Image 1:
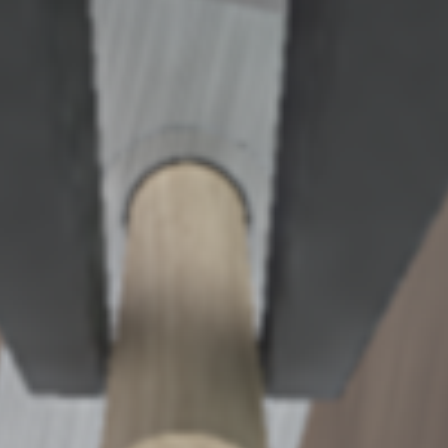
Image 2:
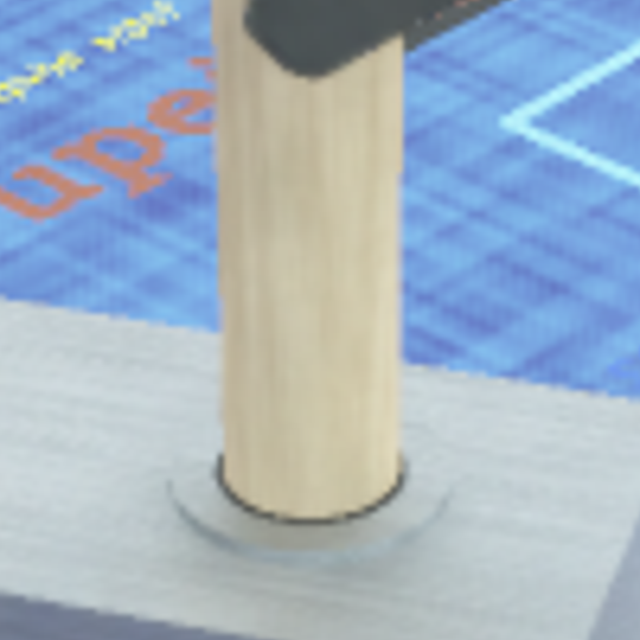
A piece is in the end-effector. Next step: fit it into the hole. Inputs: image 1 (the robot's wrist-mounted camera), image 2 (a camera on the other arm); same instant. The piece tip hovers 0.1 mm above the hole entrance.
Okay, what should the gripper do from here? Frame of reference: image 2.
It's lined up and straight, so guide it straight in.
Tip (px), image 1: (186, 220)
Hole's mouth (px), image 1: (186, 219)
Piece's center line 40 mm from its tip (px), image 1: (185, 390)
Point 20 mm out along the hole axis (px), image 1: (186, 292)
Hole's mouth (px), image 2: (311, 469)
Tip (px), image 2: (311, 467)
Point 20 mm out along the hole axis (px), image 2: (308, 179)
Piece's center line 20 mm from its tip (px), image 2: (308, 176)
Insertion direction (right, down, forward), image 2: [0.01, 0.78, 0.62]
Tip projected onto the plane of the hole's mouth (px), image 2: (311, 469)
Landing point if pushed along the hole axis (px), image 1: (186, 219)
